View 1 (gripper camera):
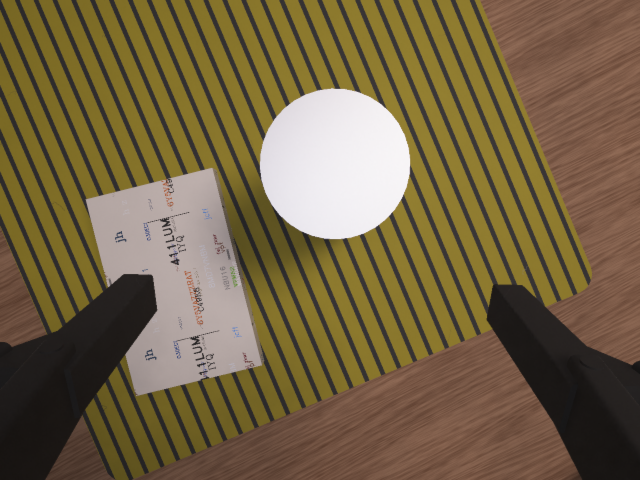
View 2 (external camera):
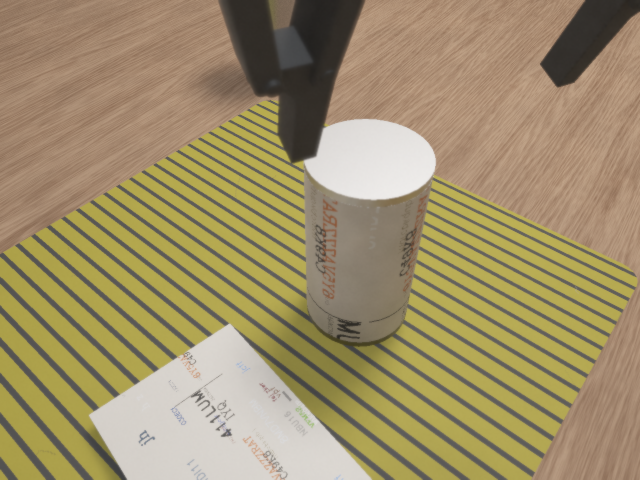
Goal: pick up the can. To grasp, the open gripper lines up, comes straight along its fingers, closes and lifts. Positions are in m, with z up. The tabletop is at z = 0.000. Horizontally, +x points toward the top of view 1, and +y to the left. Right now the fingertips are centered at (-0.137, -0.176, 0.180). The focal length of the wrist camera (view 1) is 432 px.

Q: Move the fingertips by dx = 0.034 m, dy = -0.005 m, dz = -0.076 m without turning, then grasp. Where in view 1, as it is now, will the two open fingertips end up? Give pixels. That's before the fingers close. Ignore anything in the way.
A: (227, 200) and (440, 206)

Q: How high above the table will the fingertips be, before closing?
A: 0.104 m

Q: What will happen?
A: It's held firmly, and lifts cleanly.
